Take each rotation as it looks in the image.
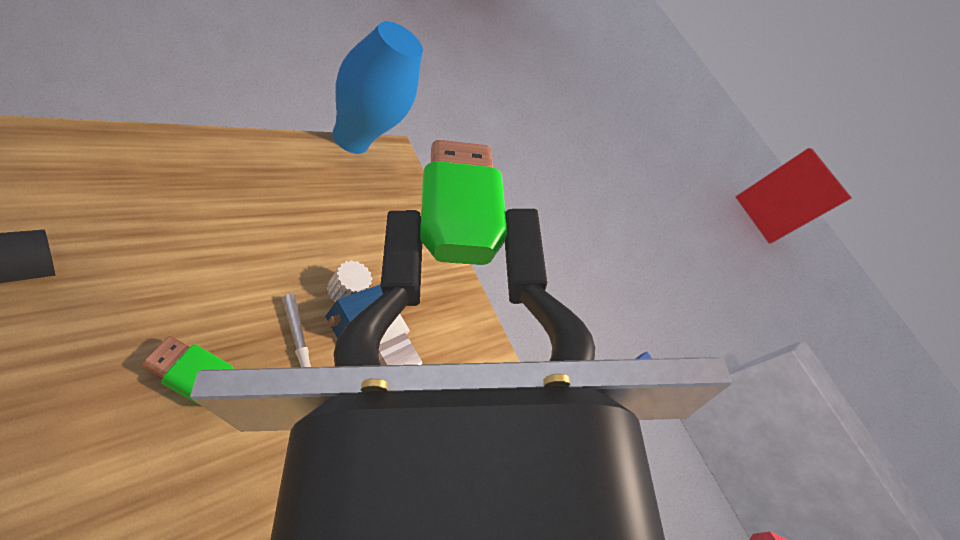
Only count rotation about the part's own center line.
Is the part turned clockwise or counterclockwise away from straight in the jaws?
clockwise
